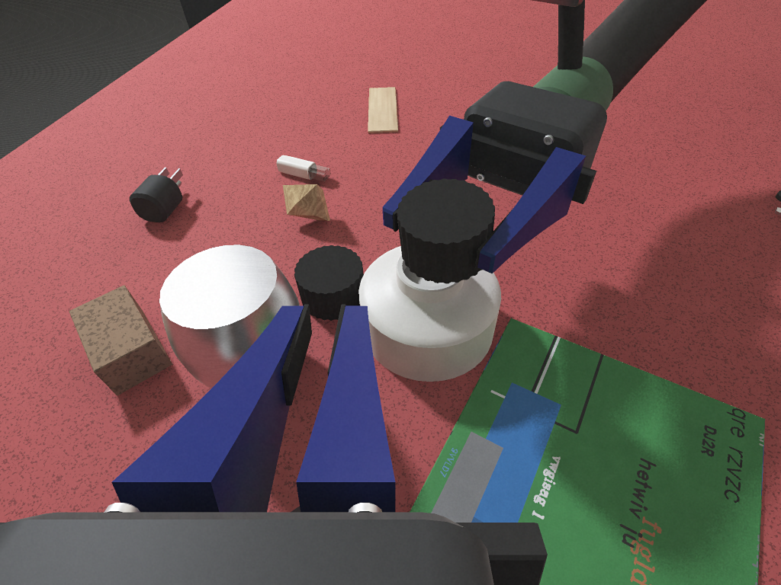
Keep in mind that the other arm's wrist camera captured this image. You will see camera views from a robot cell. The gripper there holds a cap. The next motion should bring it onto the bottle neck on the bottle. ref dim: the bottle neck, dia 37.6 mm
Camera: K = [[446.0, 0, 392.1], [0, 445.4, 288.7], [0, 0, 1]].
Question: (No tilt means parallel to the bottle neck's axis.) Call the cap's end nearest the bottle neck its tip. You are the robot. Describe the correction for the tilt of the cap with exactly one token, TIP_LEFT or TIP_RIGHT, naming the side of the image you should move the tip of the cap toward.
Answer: TIP_LEFT
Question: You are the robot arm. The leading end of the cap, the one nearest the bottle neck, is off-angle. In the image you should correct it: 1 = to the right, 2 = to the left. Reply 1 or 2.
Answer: 2
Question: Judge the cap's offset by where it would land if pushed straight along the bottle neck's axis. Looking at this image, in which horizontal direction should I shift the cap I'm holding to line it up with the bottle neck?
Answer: To the left.
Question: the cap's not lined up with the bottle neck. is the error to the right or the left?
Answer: to the right
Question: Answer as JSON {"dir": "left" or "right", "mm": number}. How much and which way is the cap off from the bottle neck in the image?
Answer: {"dir": "right", "mm": 7}
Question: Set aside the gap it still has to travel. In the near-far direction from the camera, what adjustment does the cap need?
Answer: Move it farther from the camera.
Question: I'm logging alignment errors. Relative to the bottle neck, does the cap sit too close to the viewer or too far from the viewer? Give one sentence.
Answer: It sits too close to the viewer.
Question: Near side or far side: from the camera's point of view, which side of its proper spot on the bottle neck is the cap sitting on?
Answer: Near side
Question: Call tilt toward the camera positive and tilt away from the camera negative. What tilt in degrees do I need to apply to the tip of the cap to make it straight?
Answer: +3.5°
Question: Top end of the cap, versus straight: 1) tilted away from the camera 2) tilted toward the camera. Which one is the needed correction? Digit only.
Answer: 1
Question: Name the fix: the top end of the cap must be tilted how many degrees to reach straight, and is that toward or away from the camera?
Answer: 3.5 degrees away from the camera
